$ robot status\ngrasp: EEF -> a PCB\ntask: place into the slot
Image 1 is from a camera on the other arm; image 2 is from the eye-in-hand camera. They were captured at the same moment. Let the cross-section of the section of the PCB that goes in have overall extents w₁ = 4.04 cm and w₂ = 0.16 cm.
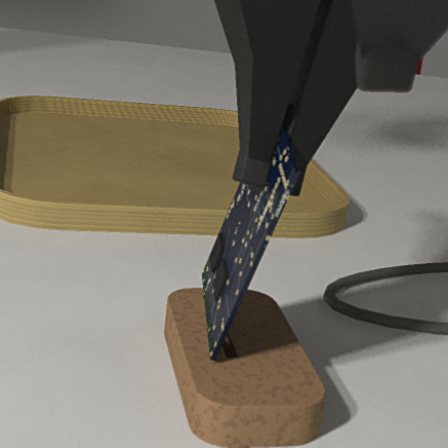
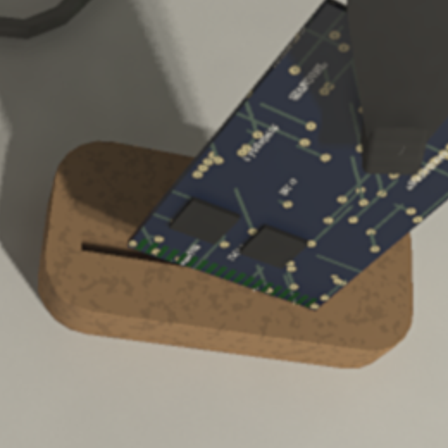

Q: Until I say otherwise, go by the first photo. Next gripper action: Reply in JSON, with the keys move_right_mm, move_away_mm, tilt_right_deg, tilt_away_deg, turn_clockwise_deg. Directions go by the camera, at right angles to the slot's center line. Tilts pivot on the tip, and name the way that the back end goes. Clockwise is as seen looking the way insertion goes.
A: {"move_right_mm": 3.8, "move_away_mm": 6.6, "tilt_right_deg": -14, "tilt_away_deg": 11, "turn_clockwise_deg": -3}
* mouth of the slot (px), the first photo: (219, 324)
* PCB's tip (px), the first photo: (207, 315)
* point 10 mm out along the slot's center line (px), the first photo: (223, 294)
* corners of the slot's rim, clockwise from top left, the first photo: (202, 295), (212, 295), (238, 357), (226, 357)
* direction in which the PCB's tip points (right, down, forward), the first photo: [-0.36, 0.83, 0.42]
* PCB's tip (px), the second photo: (225, 277)
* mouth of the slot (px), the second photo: (191, 259)
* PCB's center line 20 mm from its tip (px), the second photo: (281, 221)
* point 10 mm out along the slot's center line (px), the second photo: (204, 238)
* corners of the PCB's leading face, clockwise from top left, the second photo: (128, 240), (313, 304), (313, 311), (127, 247)
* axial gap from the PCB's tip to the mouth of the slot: 5.8 mm
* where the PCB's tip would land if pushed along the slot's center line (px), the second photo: (217, 288)
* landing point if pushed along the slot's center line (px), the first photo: (205, 332)
